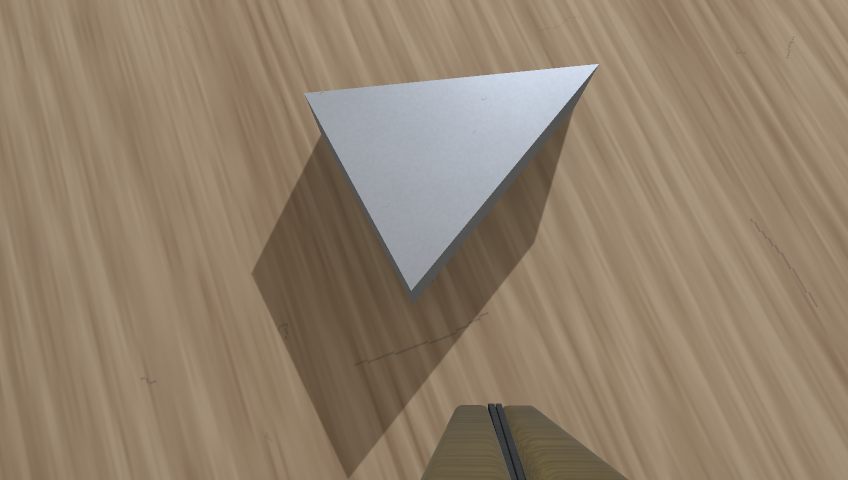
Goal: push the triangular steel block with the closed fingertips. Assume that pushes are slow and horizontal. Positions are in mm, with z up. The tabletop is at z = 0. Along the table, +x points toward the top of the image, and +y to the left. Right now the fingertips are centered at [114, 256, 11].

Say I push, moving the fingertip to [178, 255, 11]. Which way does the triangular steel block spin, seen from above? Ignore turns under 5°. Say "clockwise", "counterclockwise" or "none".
counterclockwise

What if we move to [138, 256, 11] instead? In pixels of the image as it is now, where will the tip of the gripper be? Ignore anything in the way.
[490, 298]

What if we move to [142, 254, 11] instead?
[498, 282]
